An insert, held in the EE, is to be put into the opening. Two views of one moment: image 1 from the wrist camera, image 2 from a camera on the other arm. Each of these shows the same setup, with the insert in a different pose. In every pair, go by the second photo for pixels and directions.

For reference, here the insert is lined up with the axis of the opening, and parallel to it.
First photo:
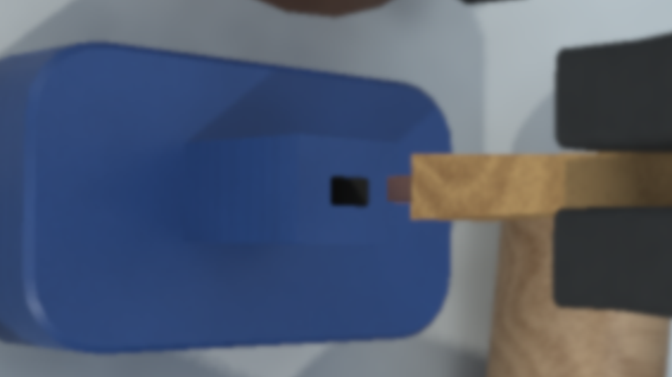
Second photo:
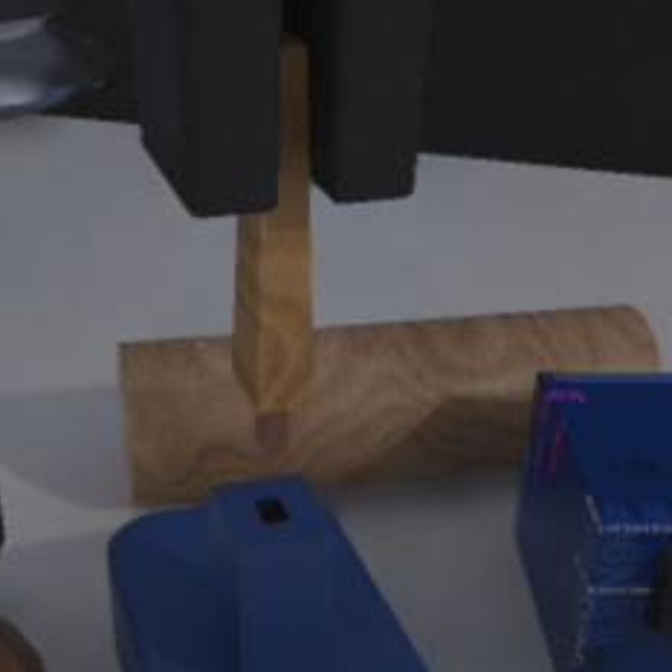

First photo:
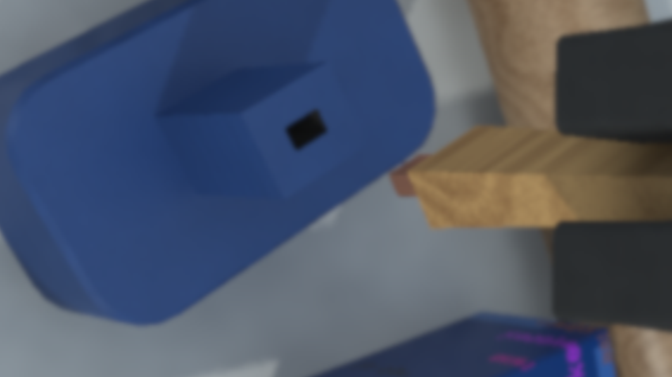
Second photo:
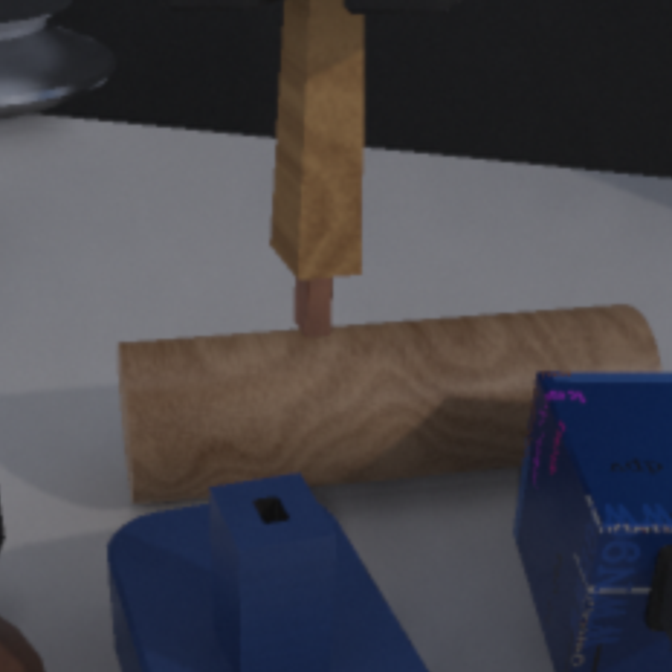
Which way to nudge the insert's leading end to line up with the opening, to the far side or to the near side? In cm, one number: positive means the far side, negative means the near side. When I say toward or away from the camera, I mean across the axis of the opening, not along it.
0.50

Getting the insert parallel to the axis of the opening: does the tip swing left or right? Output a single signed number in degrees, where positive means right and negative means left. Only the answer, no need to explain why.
0

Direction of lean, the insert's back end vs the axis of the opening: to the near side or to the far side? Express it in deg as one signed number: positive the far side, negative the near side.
3

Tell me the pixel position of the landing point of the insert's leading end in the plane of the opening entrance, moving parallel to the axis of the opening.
(306, 534)

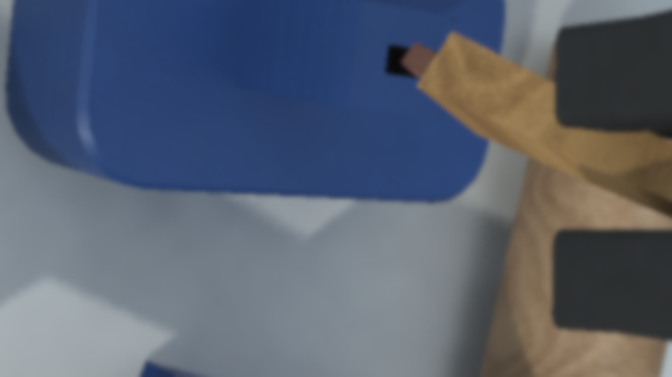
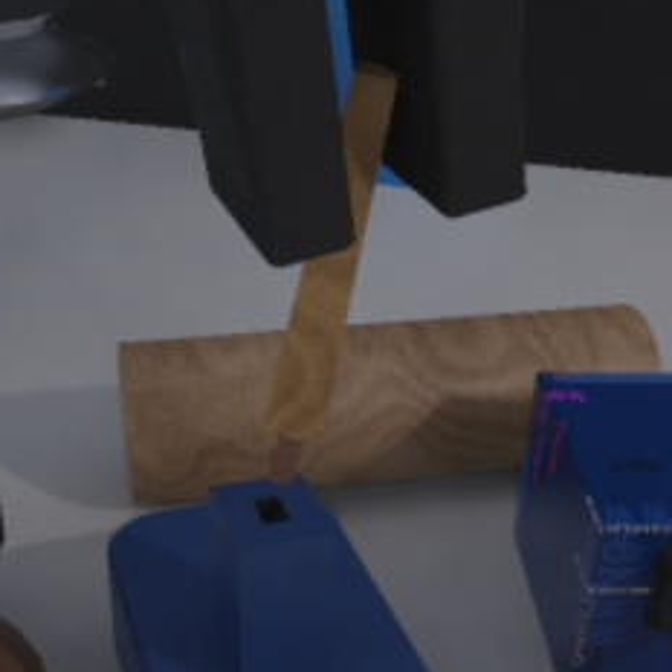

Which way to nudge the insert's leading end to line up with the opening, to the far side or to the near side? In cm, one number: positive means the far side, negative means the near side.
0.40

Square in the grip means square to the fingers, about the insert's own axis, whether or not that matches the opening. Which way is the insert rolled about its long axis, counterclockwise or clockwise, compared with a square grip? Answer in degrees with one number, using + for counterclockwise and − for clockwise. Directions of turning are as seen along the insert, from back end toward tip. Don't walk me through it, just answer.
-24

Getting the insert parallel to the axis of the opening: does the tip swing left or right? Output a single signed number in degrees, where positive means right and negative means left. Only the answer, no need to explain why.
11

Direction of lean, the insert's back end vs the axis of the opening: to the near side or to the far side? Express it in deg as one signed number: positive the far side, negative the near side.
3

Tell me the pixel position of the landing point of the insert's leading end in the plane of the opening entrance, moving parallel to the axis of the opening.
(281, 529)

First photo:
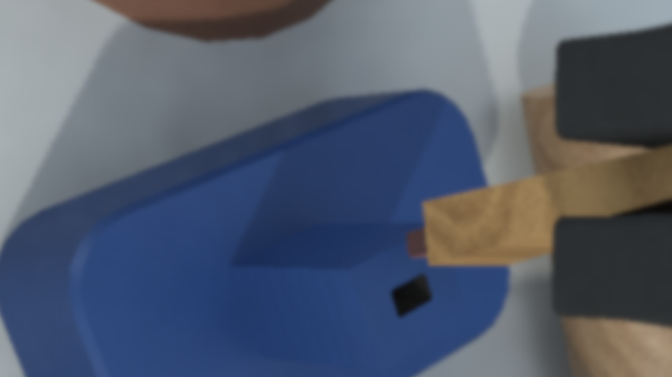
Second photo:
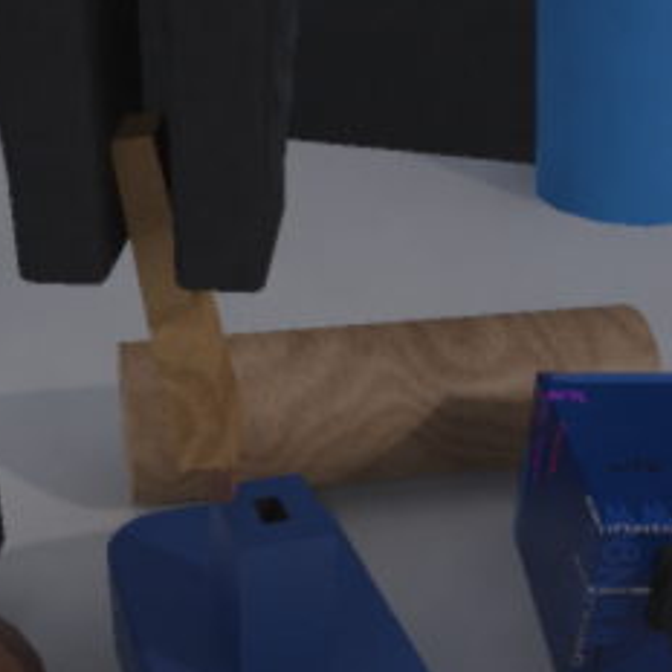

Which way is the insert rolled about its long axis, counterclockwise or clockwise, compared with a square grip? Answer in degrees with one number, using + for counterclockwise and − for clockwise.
0

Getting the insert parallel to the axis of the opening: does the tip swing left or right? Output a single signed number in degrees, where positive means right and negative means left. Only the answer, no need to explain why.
-10

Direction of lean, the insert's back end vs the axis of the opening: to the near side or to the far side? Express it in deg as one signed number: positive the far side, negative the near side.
-4

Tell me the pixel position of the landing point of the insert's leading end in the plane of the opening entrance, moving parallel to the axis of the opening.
(225, 509)

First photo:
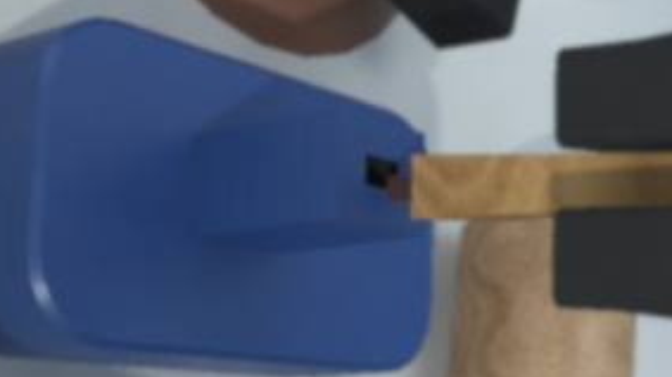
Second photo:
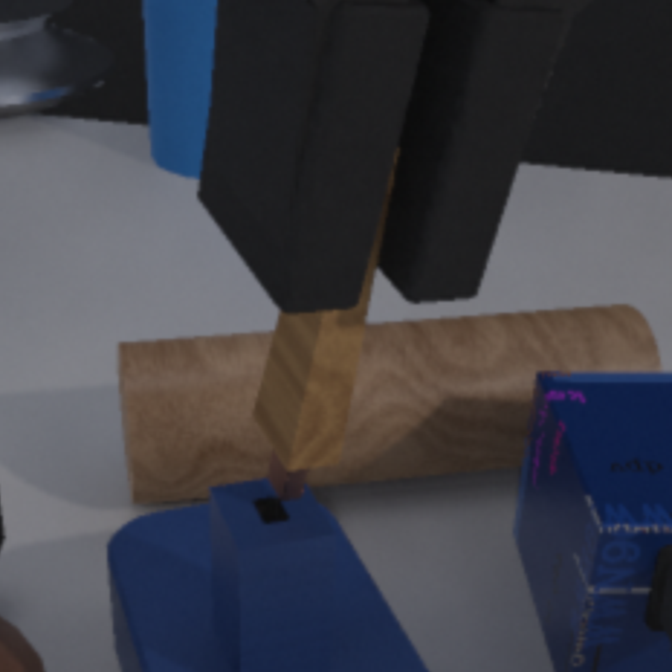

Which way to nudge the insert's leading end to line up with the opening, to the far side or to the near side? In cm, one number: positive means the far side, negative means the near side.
-0.15

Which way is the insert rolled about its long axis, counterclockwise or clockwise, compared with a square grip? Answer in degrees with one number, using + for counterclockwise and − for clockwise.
0

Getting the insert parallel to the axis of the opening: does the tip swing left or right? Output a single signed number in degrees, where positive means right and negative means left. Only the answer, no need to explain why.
9

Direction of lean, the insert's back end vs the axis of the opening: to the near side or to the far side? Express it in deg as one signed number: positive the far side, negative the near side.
-6

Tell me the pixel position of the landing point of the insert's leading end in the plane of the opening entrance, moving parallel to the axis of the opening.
(283, 503)
